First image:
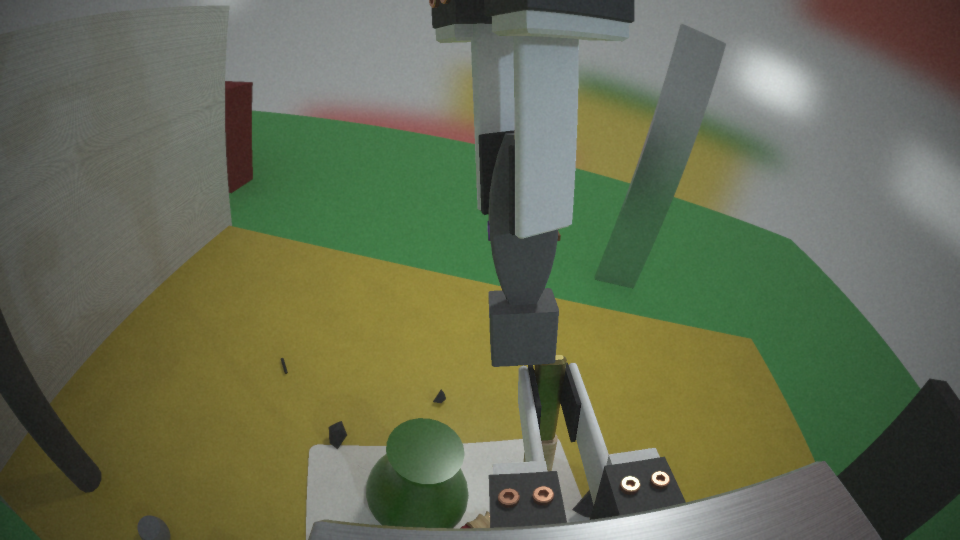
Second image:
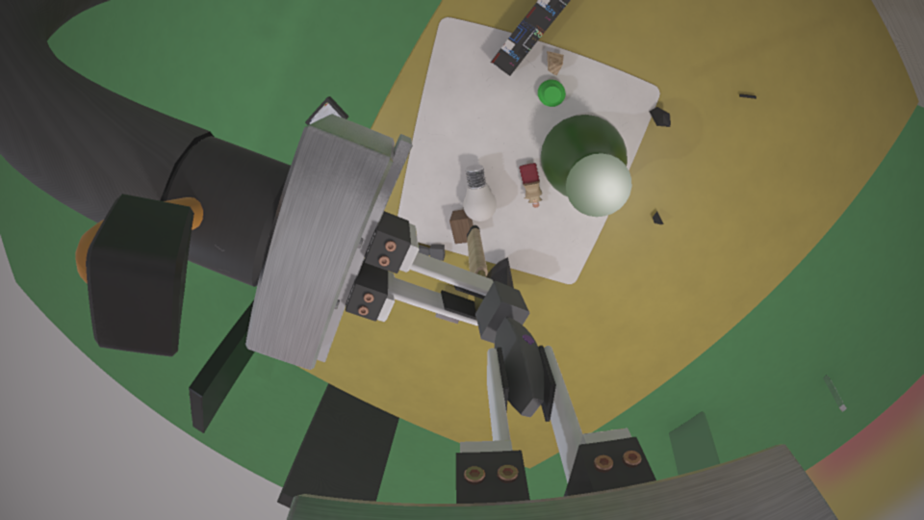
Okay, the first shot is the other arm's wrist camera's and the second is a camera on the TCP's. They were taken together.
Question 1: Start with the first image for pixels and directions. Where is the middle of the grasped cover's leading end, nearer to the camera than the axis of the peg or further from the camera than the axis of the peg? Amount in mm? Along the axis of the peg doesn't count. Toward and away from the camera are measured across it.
further, 0.4 mm
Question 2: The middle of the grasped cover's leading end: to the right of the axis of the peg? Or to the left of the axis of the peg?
left
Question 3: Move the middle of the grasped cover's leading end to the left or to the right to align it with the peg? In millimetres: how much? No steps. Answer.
right, 10.5 mm
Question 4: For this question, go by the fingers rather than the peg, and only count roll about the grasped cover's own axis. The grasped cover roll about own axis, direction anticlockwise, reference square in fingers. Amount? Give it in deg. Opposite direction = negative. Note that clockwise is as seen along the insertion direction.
-26
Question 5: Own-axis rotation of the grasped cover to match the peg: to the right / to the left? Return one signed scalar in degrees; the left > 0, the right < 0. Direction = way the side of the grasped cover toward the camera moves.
2
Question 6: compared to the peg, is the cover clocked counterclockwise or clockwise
counterclockwise
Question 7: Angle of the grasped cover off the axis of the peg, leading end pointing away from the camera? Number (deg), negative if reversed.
-4
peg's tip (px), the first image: (551,357)
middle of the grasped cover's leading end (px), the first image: (521,352)
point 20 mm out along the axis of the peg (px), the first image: (555,311)
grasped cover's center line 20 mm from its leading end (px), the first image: (522,303)
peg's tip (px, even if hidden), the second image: (484,315)
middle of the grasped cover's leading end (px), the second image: (497,302)
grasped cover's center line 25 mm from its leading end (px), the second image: (506,330)
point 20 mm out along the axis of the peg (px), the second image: (486,337)
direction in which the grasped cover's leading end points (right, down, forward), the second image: [-0.09, -0.40, 0.91]
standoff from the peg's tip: 1.4 mm
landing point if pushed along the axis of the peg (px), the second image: (497,301)
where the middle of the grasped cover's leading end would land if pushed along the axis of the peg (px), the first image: (521,355)
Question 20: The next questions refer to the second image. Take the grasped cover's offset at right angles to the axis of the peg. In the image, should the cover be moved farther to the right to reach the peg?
No
